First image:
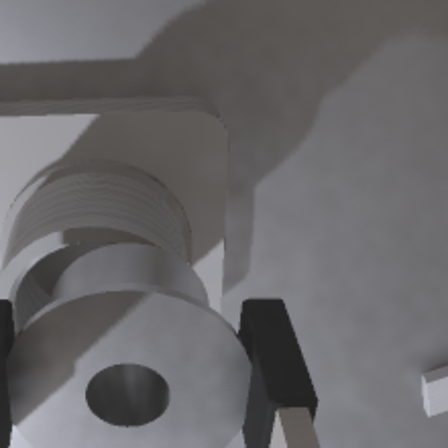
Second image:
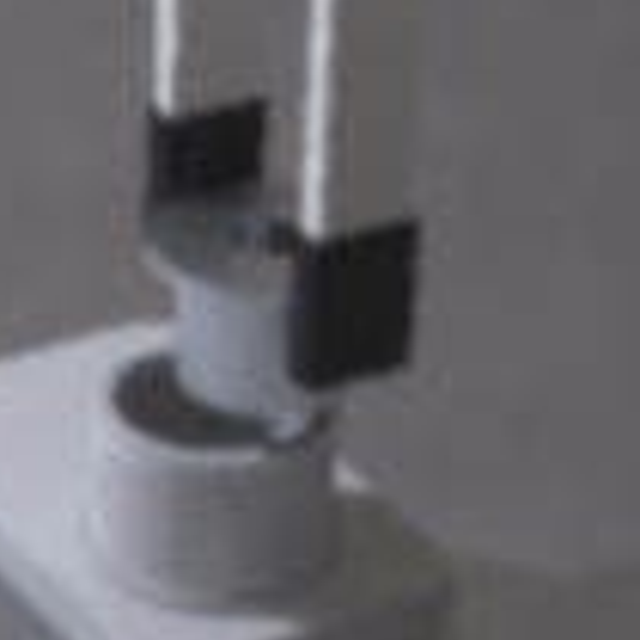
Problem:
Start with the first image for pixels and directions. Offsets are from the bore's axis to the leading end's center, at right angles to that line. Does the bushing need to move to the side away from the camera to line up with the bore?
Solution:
Yes

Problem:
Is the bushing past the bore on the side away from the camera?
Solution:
No

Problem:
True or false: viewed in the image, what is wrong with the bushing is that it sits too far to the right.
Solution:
True

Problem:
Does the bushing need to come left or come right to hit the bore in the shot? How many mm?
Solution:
Left, 7.0 mm

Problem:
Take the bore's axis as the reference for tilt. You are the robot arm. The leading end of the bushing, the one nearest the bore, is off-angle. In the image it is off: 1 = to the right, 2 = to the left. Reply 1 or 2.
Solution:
1

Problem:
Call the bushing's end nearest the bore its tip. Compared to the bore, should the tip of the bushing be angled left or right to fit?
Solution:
Left.
